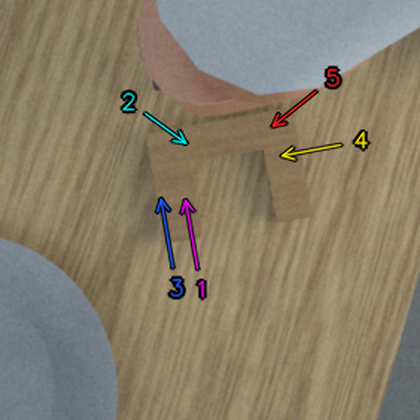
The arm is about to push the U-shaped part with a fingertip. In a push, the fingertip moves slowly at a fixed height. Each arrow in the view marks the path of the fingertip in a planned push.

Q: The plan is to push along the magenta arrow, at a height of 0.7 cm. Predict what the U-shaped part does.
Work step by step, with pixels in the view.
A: The push goes from (197, 269) to (185, 200).
In the view, it goes mostly up.
The center of mass is at (227, 165).
The push's line passes left of the center of mass.
Pushing up, left of the center of mass, turns it clockwise.
Answer: It slides, and turns clockwise by about 20° (seen from above).
